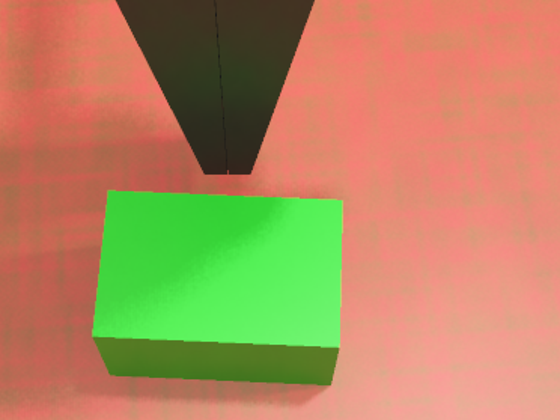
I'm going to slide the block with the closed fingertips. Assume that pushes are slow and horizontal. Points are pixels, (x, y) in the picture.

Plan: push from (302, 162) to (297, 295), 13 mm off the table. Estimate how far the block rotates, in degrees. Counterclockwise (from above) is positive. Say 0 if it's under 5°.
-36
